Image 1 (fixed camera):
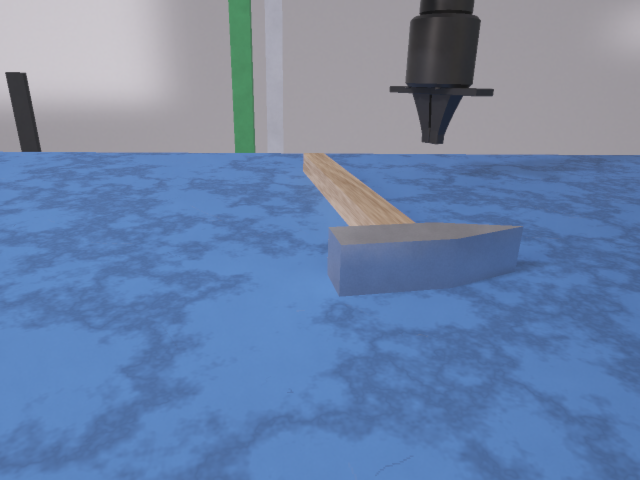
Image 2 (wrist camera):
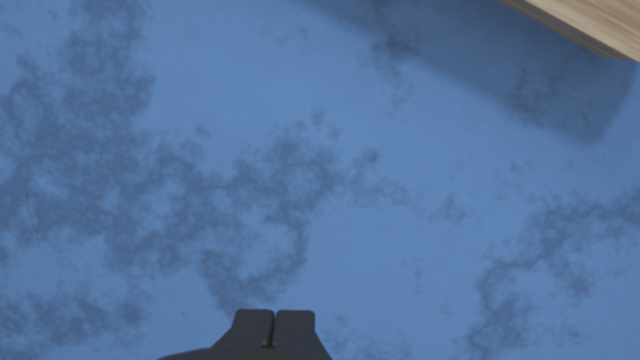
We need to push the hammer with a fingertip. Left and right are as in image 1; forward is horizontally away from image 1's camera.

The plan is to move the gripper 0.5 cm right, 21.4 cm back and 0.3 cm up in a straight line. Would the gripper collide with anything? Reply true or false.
false
